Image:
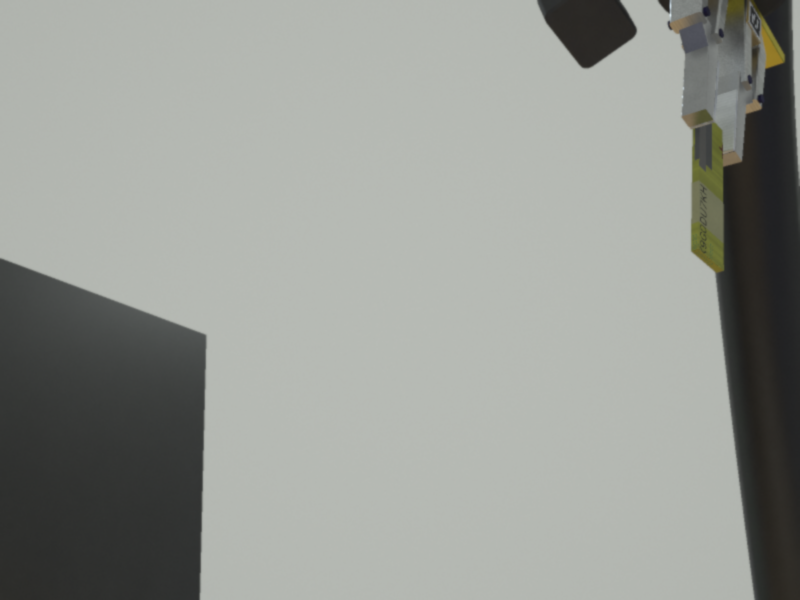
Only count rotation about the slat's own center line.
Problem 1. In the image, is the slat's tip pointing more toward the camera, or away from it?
Toward
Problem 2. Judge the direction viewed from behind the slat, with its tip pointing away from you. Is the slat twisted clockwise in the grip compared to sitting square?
Yes
